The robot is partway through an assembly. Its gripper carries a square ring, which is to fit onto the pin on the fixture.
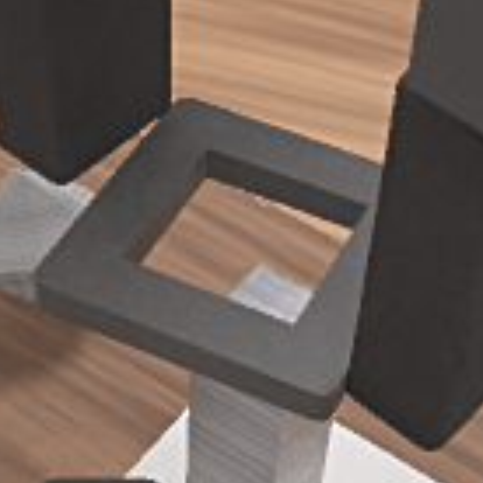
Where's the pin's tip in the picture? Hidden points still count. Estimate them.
(271, 314)

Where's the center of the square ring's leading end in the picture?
(246, 260)

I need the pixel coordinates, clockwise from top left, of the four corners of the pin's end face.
(259, 264), (338, 307), (285, 367), (204, 321)

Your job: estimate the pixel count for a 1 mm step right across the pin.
10.5

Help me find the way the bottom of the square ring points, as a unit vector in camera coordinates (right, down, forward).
[0.02, 0.60, 0.80]

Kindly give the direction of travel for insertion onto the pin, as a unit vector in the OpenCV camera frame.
[0.02, 0.56, 0.83]

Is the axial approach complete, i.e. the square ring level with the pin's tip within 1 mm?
yes

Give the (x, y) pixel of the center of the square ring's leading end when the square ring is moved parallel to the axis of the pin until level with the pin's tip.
(246, 266)

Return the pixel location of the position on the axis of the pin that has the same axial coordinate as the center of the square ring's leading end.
(272, 308)

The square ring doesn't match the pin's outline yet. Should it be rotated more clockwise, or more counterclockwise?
It should be rotated more clockwise.

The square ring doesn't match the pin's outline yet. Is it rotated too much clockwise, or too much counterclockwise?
It's rotated too much counterclockwise.

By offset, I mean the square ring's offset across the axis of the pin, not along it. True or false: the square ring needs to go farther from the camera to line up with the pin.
False

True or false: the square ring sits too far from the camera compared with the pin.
True

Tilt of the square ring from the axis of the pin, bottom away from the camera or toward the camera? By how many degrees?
toward, 2 degrees

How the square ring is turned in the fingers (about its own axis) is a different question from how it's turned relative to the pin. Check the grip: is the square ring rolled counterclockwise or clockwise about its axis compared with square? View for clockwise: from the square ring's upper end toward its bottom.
counterclockwise

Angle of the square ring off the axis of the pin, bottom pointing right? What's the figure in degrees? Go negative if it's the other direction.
1

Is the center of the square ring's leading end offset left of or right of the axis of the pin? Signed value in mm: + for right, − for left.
-3

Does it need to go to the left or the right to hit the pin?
right
